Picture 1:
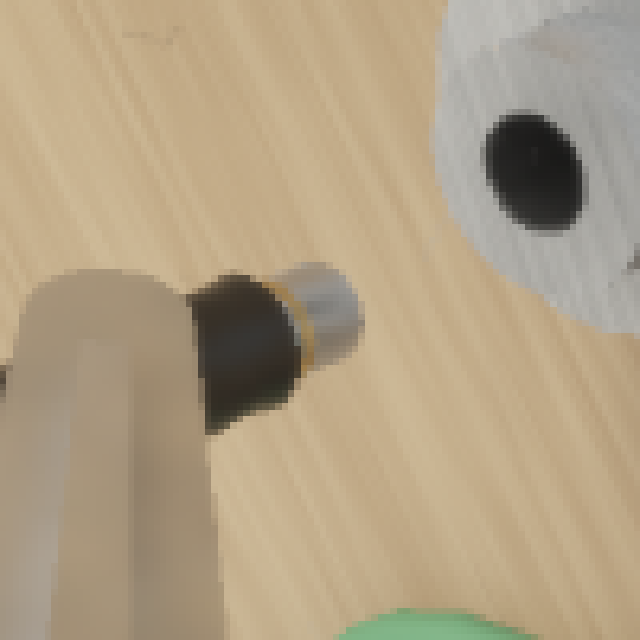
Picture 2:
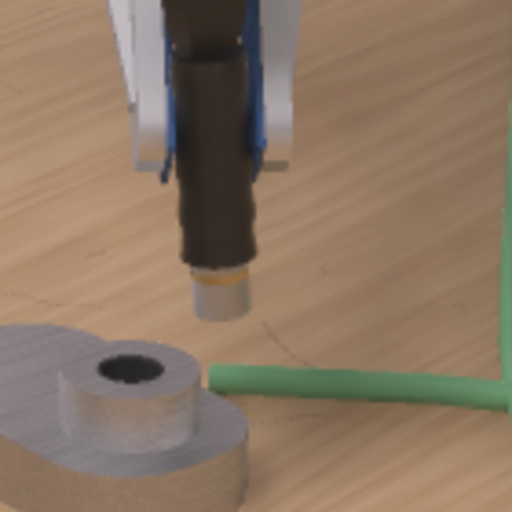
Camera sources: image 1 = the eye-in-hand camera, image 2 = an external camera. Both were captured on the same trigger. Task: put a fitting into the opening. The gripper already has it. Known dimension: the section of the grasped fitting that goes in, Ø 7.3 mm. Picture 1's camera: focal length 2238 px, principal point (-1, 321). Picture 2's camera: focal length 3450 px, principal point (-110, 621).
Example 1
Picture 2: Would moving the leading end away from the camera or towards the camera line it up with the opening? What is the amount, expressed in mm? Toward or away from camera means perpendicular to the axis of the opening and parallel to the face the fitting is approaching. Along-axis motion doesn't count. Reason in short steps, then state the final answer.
Picture 2: leading end at (222, 310), opening at (130, 368)
Picture 1: leading end at (326, 309), opening at (534, 173)
Let g be the gap along the axis, d the offset away from picture 2's camera, and s the offset to the right in picture 2
s ≈ 11.4 mm
In picture 2 it looks 7.6 mm out along the axis: 0.91 g + 0.42 d - 0.01 s = 7.6
In picture 1 it looks 2.1 mm across the axis (down is positive): 0.8 d + 0.59 s = 2.1
Solving: g = 11.1 mm, d = -5.8 mm
So: 5.8 mm away
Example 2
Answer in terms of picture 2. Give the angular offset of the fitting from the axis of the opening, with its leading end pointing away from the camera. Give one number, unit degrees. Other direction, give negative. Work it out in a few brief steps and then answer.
If it were straight, the fitting would be seen about 66° from end-on
It's seen about 66° from end-on
Its back end leans 66 - 66 = 0°
So: 0
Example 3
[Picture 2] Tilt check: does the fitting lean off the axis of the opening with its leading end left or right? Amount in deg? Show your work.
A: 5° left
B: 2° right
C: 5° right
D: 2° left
Leading end at (222, 310)
30 mm back along its center line: (209, 85)
If it were straight, that would be at (230, 84)
The difference has a component of 20.3 px left
At about 8.24 px/mm, that's 20.3 / 8.24 = 2.5 mm
Its back end leans asin(2.5 / 30) = 5° that way, so its leading end points right
So: C
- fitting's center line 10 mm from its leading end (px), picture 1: (223, 352)
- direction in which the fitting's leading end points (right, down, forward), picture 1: [0.77, -0.29, 0.57]
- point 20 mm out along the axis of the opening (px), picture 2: (133, 225)
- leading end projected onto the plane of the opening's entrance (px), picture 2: (219, 389)
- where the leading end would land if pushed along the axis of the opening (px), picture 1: (433, 255)
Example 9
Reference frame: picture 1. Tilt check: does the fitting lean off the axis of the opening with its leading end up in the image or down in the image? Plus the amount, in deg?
3° down
